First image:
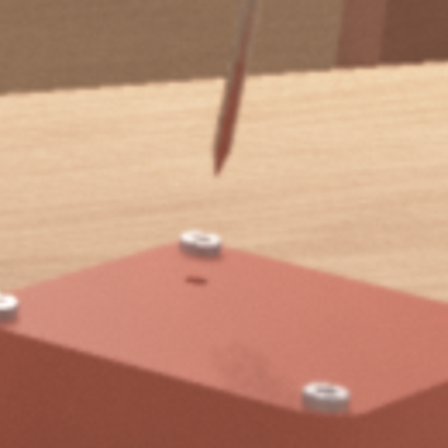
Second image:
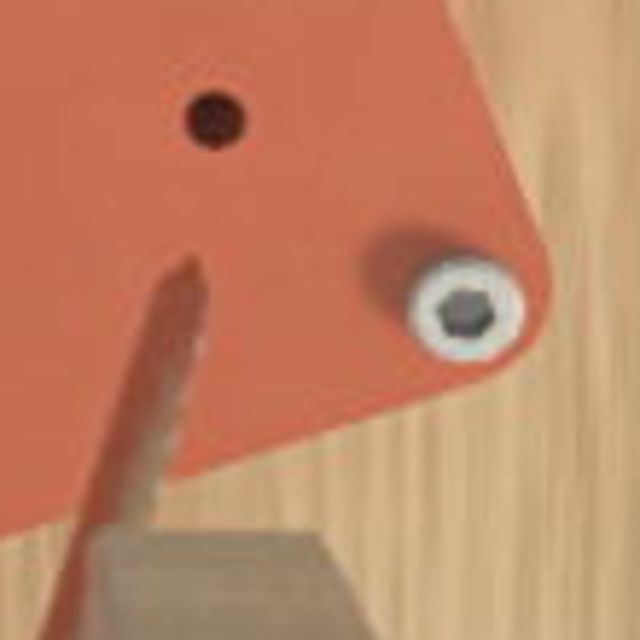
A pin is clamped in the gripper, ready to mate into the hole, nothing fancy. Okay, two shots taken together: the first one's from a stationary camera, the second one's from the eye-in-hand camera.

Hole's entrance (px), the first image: (196, 280)
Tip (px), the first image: (216, 177)
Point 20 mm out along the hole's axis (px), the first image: (211, 149)
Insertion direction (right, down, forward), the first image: [-0.07, 0.93, 0.36]
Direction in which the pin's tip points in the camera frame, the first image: [-0.13, 0.85, 0.51]
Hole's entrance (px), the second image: (215, 120)
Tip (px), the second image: (193, 259)
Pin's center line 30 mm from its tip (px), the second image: (88, 610)
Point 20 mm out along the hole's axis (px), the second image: (237, 296)
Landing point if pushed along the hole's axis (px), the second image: (180, 119)
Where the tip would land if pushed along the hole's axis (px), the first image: (204, 284)
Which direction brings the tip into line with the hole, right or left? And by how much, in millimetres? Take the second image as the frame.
Right, 2 mm
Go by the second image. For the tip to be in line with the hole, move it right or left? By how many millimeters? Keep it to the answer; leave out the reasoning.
Right, 2 mm
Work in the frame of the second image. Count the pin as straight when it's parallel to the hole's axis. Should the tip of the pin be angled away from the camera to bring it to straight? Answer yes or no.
no
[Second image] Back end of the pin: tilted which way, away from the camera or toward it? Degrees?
Toward the camera, 3°
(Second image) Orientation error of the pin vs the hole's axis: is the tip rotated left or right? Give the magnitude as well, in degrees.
Right, 10°
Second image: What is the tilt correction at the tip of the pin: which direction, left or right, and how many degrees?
Left, 10°
